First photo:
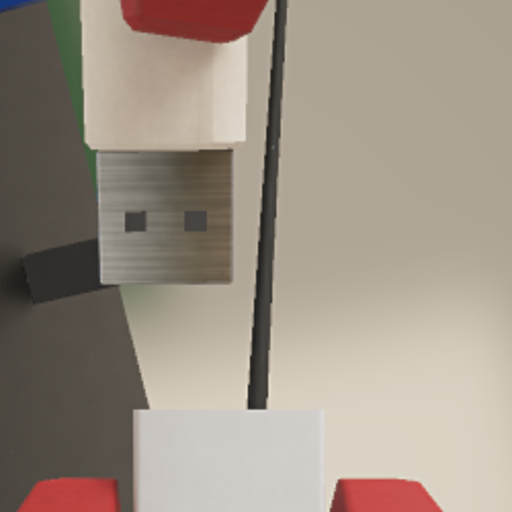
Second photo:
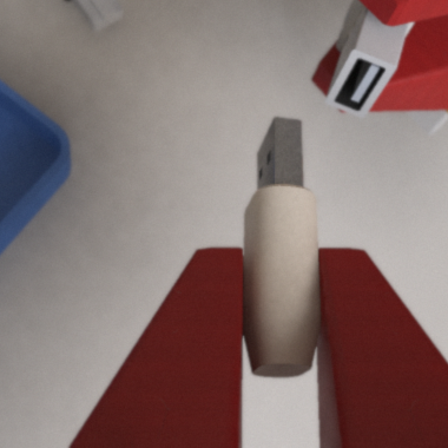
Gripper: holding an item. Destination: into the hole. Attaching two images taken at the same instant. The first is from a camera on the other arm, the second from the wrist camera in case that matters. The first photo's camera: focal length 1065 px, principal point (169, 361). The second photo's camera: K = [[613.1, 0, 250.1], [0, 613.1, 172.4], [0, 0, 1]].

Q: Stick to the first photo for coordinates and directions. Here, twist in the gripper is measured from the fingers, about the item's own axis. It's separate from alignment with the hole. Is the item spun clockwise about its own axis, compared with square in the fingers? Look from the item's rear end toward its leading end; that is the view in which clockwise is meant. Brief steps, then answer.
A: Across its leading end, its midline runs from (101, 281) to (232, 280)
Square in the fingers, that would run from (102, 283) to (230, 277)
So it's rolled about 13° clockwise
So: yes

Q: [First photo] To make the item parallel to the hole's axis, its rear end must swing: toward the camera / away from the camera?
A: away

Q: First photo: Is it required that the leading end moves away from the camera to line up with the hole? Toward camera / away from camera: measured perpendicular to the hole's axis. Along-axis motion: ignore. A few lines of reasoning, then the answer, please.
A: The first photo: leading end at (167, 280), hole at (227, 410)
The second photo: leading end at (278, 136), hole at (358, 85)
Let g be the gap along the axis, d the offset away from the first photo's camera, and s the offset to the right in the first photo
s ≈ -5.2 mm
In the first photo it looks 11.9 mm out along the axis: 1.0 g - 0.02 d = 11.9
In the second photo it looks -10.0 mm across the axis (right is positive): -0.98 d + 0.18 s = -10.0
Solving: g = 12.1 mm, d = 9.2 mm
So: no
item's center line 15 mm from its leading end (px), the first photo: (165, 112)
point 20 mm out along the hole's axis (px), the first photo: (226, 170)
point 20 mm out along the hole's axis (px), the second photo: (328, 183)
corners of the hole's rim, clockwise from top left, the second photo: (358, 57), (386, 68), (359, 111), (333, 101)
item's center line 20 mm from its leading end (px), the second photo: (279, 252)
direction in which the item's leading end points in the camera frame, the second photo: [0.01, -0.88, 0.47]
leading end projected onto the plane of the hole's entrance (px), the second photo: (298, 83)
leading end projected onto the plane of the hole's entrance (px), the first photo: (167, 412)
